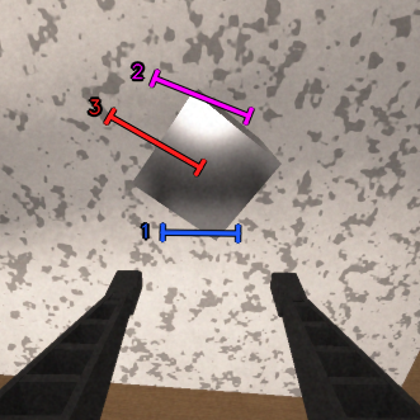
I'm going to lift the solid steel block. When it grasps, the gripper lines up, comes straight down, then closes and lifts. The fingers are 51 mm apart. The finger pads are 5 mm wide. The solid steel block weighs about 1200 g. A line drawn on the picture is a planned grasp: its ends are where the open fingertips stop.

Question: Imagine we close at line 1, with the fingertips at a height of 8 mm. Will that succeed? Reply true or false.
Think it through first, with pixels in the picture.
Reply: Open fingertips: [162, 232] and [238, 233]
Way in: clear.
Between the pads: nothing. They close 21 mm to the side of it.
Answer: false
